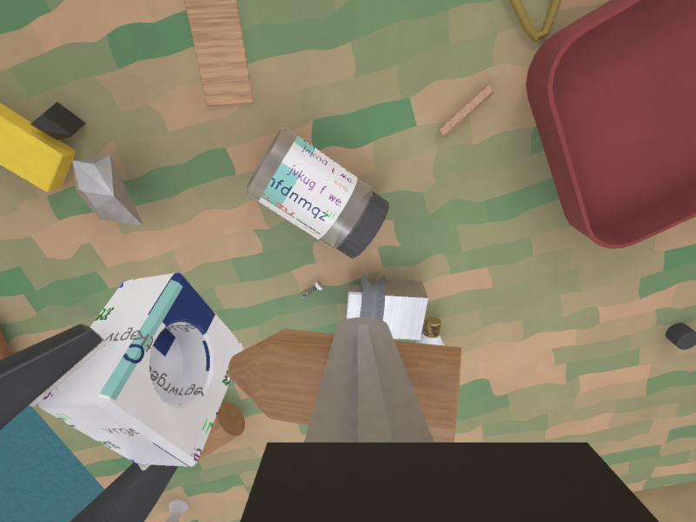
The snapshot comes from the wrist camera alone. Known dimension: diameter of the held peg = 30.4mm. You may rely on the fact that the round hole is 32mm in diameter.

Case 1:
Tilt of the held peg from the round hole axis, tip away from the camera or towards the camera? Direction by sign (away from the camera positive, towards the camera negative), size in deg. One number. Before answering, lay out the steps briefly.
If it were straight, the held peg would be seen about 54° from end-on
It's seen about 59° from end-on
Its back end leans 59 - 54 = 5° away from the camera, so its tip points towards the camera
=> -5
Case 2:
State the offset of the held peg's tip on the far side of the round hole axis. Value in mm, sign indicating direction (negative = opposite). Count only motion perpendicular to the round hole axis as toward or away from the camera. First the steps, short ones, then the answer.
Tip at (235, 366), round hole at (184, 362)
Gap along the axis ≈ 27.9 mm
Pushed straight in, it lands at (172, 369)
Its miss has a component of 11.9 px towards the camera
Scale that way ≈ 1.95 px/mm
Offset = 11.9 / 1.95 = 6.1 mm
=> -6.1
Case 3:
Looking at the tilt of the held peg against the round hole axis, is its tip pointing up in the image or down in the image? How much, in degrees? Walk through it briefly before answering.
Tip at (235, 366)
50 mm back along its center line: (372, 386)
If it were straight, that would be at (369, 359)
The difference has a component of 26.8 px down in the image
At about 3.22 px/mm, that's 26.8 / 3.22 = 8.3 mm
Its back end leans asin(8.3 / 50) = 10° that way, so its tip points up in the image
=> 10° up
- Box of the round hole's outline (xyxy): [151, 321, 212, 404]
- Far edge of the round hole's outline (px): (212, 361)
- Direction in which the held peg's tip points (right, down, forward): [-0.96, -0.08, 0.28]
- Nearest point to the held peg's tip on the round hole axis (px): (245, 359)
